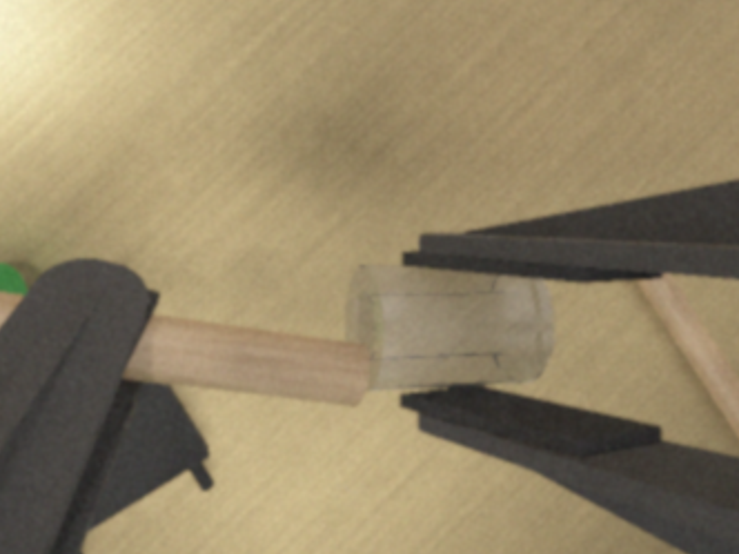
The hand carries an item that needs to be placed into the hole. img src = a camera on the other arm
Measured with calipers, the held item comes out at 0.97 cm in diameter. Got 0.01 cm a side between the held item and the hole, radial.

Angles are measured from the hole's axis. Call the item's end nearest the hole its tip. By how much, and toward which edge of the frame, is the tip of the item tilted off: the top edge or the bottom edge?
9.6° toward the bottom edge

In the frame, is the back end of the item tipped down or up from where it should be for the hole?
up

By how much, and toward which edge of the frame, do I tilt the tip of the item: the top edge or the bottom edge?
9.6° toward the top edge

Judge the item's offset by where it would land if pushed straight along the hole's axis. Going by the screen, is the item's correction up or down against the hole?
The correction is up on the screen.

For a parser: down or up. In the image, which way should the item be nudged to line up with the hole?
up

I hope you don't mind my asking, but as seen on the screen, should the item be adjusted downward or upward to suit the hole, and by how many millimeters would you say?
Upward, 7 mm
